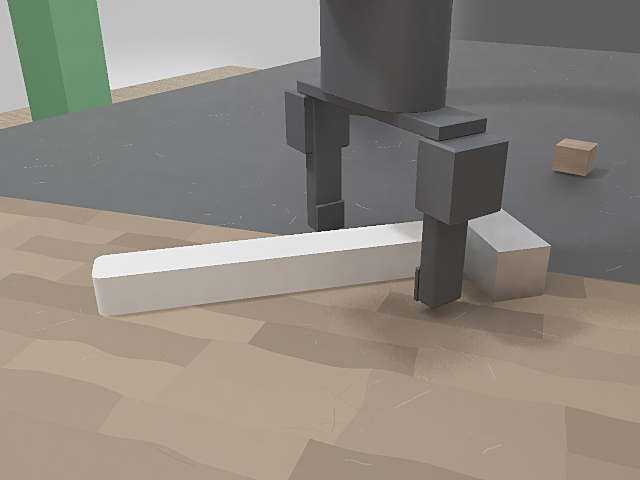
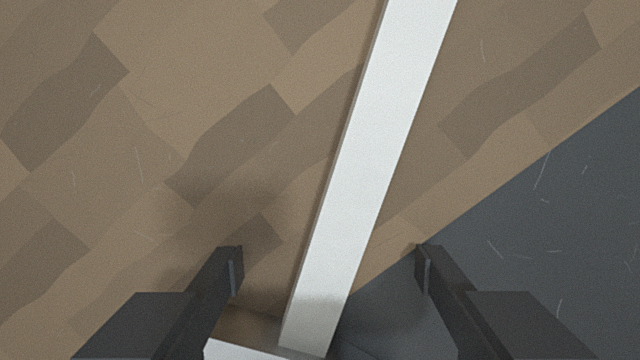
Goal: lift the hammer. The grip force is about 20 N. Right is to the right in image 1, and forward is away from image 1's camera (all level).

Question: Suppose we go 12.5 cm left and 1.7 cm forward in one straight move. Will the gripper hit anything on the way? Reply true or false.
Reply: true
